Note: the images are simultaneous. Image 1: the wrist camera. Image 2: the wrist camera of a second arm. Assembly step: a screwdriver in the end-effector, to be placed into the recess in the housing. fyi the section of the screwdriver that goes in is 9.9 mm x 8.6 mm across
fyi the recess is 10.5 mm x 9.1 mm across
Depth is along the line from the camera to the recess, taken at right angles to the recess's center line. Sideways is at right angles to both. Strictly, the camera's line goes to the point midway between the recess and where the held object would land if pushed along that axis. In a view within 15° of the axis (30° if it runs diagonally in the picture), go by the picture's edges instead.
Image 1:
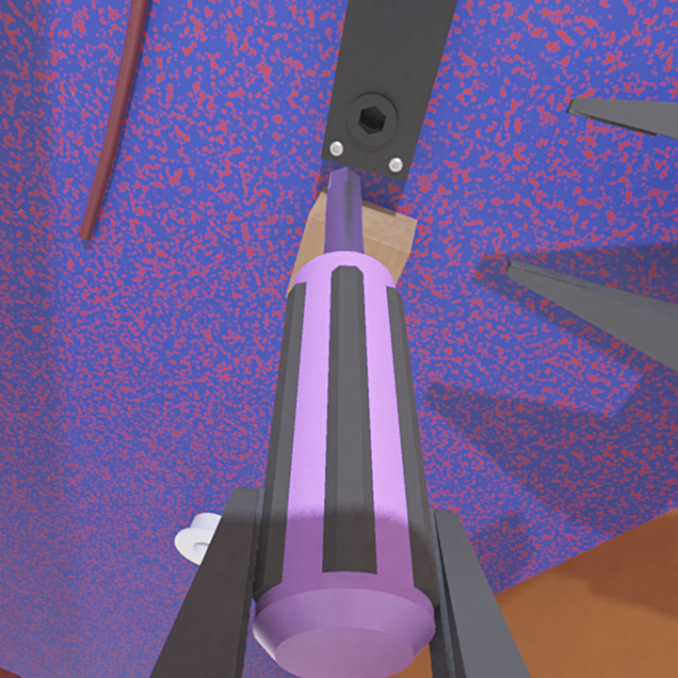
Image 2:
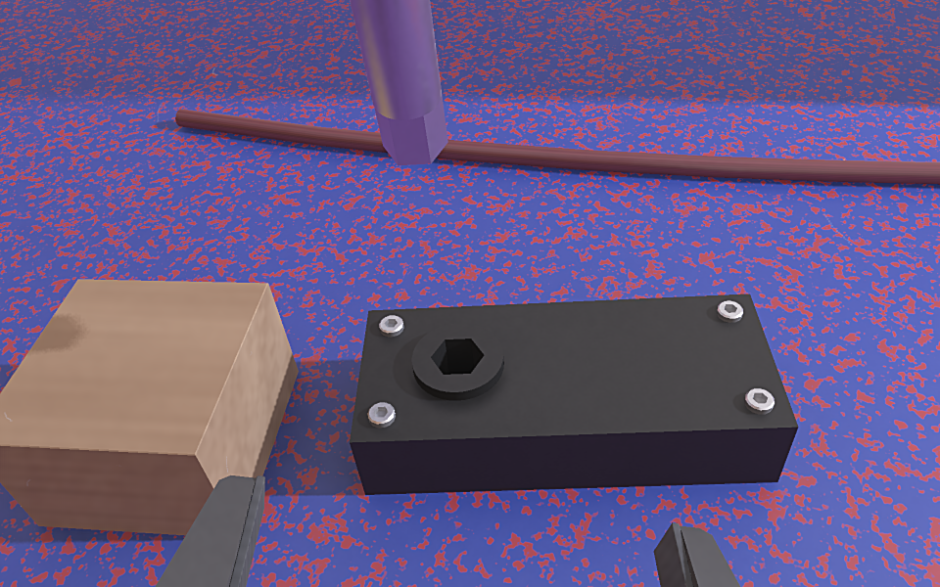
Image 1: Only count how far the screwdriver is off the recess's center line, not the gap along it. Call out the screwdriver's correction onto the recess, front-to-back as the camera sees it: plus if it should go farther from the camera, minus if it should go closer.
-2 mm

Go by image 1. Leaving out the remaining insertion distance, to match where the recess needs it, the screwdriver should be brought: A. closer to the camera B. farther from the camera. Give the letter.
A

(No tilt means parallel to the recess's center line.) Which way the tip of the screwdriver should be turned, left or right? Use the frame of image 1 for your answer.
It should be turned to the right.
